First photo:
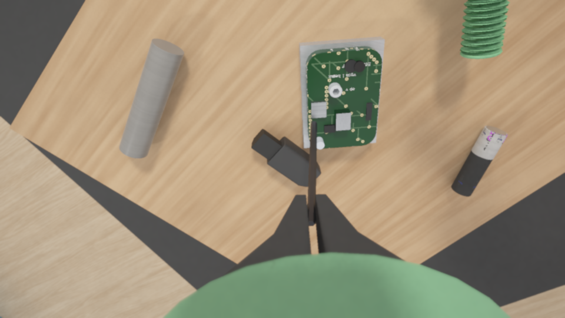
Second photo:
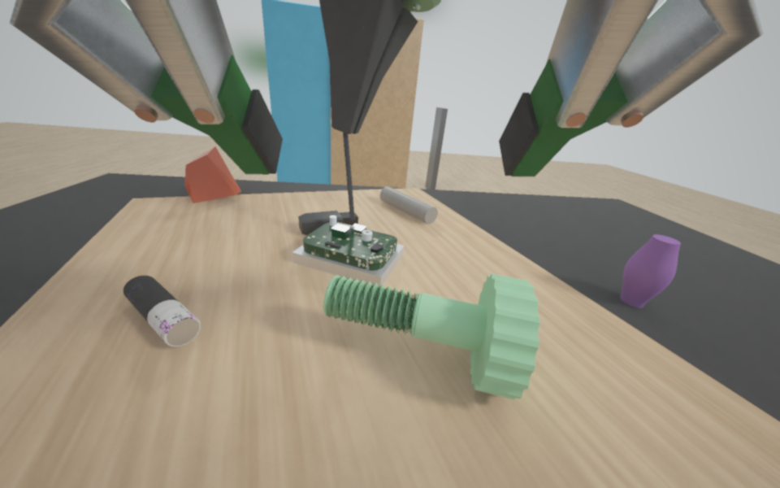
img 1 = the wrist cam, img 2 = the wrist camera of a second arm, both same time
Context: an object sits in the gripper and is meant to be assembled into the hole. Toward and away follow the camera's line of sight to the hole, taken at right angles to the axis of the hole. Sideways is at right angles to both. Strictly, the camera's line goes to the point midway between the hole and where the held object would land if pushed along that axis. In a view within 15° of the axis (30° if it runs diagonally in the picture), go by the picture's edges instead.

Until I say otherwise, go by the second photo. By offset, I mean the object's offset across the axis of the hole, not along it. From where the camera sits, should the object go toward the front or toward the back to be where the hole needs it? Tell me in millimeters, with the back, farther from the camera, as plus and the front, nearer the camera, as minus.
-19 mm

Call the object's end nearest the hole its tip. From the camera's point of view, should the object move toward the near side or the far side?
Toward the near side.

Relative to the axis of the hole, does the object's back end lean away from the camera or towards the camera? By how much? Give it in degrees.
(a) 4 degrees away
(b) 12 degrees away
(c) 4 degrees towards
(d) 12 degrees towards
b

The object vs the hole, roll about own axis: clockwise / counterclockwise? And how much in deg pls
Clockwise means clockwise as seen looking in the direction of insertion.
Can't tell exactly from this view: probably between 9 degrees clockwise and 28 degrees counterclockwise. I'd look again from closer, or from another side.

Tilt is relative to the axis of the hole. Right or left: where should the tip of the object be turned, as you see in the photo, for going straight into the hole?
left

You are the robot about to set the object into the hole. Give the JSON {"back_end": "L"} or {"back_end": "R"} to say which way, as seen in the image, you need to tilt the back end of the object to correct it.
{"back_end": "R"}

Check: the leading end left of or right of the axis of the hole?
Left

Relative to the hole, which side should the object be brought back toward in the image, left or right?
Right

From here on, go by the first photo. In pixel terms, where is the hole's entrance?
[336, 91]

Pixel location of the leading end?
[313, 123]

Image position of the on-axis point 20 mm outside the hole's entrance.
[342, 105]

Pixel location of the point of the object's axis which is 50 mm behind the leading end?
[312, 184]

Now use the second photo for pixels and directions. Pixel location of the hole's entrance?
[367, 231]

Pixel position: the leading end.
[352, 219]

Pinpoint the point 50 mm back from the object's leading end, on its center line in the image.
[346, 151]

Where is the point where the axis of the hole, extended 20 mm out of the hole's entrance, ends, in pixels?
[368, 205]

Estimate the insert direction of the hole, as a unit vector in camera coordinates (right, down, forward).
[-0.09, 0.89, 0.44]

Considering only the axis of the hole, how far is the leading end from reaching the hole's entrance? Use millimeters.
1 mm

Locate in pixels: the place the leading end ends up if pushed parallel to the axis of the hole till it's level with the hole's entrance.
[352, 220]

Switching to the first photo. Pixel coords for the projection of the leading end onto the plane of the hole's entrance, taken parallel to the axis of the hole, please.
[313, 122]

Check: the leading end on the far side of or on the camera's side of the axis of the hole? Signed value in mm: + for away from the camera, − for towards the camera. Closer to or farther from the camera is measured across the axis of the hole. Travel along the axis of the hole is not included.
+13

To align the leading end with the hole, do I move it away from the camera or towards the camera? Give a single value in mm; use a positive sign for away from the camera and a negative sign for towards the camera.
-13
